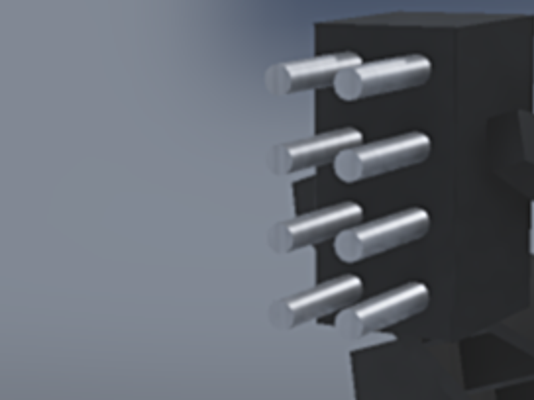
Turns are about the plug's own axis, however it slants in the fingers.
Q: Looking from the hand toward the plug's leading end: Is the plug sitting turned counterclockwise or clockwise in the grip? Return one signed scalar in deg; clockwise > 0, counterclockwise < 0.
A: -20

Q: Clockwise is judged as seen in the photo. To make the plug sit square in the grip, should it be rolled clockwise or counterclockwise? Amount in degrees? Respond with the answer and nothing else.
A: 20° counterclockwise

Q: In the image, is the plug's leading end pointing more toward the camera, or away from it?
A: Toward
